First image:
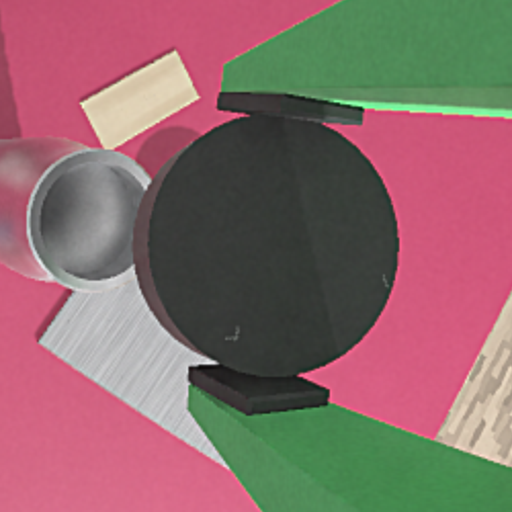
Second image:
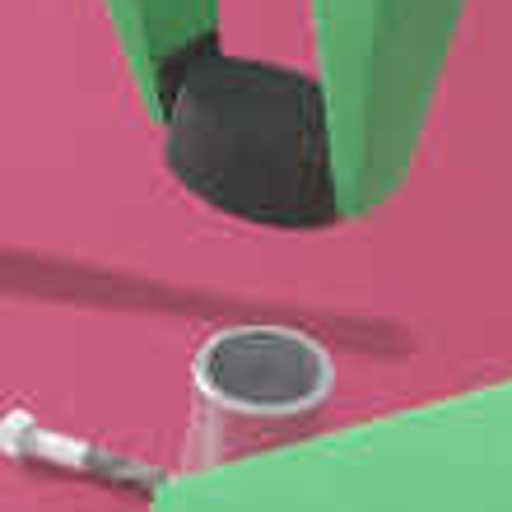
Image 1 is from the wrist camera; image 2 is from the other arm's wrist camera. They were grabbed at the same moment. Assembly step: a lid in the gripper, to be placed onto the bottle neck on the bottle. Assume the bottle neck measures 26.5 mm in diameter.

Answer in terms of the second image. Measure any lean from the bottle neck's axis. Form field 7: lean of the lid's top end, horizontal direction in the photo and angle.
Right, 13°

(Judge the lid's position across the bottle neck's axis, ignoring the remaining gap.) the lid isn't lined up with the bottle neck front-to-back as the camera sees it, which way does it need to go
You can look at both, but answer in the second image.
back, away from the camera

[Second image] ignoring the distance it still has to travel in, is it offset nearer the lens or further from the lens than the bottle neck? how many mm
nearer the lens, 5.5 mm

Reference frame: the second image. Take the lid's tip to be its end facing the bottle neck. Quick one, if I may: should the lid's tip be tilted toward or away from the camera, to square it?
Away

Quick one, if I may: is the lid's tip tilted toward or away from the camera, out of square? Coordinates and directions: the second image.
Toward

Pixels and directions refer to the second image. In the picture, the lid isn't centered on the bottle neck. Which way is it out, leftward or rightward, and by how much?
Leftward, 3.8 mm

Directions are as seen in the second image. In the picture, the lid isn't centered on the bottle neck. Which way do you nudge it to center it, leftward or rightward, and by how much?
Rightward, 3.8 mm
